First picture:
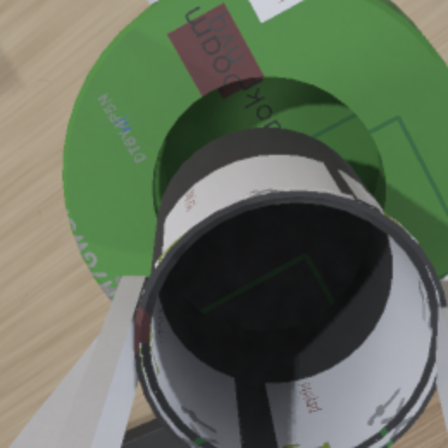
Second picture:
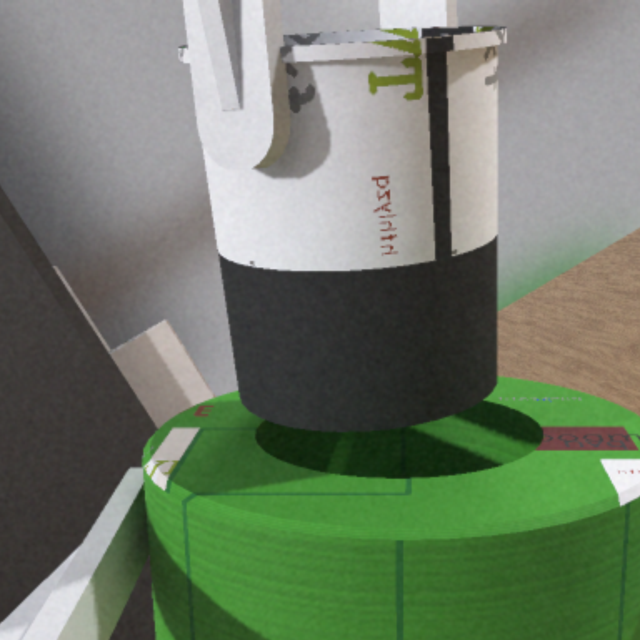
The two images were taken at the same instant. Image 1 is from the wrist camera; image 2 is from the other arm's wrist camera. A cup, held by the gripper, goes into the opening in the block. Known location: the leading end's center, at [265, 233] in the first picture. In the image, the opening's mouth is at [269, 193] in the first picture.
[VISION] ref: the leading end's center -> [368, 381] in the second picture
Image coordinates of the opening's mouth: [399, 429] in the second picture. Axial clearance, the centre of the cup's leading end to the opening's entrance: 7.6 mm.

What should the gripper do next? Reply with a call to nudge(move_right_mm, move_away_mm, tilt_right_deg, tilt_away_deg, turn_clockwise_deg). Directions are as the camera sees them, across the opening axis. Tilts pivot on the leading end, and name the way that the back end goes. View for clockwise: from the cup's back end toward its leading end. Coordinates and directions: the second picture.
nudge(5.3, -3.8, 3, 5, 0)
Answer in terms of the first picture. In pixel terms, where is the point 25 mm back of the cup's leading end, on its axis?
[275, 274]
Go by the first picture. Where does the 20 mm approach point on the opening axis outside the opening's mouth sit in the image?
[266, 221]
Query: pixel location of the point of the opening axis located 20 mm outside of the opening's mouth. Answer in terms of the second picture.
[399, 315]
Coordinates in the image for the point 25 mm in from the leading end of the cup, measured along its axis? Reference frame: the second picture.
[358, 240]
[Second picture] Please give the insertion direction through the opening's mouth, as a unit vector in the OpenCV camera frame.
[0.00, 0.96, 0.29]
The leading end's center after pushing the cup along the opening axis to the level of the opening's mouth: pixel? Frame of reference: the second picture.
[369, 423]
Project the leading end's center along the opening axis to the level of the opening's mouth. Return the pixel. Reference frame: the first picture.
[266, 222]
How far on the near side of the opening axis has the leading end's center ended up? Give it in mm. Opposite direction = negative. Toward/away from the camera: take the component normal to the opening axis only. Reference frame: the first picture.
-7
